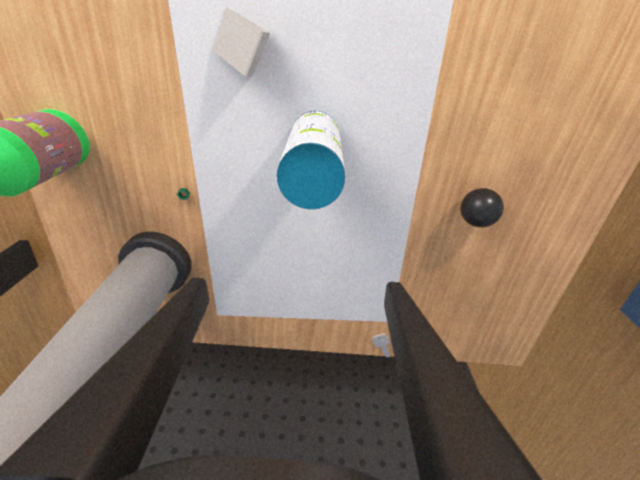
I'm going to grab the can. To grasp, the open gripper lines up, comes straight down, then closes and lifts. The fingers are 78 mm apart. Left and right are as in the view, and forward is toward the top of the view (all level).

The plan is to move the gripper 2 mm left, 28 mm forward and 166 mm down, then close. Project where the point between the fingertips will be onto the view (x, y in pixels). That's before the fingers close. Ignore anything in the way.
(308, 135)

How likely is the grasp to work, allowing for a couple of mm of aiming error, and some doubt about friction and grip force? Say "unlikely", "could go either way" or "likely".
unlikely

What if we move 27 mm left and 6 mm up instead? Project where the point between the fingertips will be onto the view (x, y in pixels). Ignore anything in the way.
(232, 300)

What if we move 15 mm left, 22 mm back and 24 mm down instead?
(272, 295)

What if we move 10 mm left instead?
(273, 291)

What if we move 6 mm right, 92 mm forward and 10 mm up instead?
(302, 53)

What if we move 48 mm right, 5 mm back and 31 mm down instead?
(393, 261)

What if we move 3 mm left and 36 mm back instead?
(292, 348)

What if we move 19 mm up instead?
(292, 323)

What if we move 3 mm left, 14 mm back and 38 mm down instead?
(297, 267)
